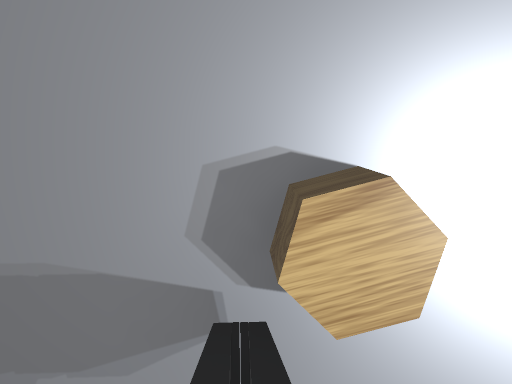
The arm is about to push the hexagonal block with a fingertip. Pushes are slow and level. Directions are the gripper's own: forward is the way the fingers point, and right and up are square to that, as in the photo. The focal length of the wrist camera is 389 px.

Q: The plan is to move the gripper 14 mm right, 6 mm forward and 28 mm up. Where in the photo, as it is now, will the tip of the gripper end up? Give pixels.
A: (287, 250)

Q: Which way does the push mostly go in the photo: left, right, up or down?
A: up

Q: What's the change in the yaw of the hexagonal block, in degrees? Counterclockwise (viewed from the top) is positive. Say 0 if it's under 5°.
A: -27
